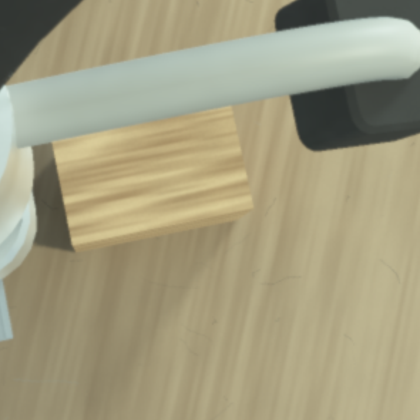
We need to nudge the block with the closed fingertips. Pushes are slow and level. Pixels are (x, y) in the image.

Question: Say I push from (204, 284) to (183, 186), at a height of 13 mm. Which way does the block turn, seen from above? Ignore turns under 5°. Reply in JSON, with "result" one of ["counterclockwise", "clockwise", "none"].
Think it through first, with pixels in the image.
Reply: In the image, it goes mostly up.
The center of mass is at (149, 179). Projected to the push's height, it's at (148, 183).
The push's line passes right of the center of mass.
Pushing up, right of the center of mass, turns it counterclockwise.
Answer: {"result": "counterclockwise"}
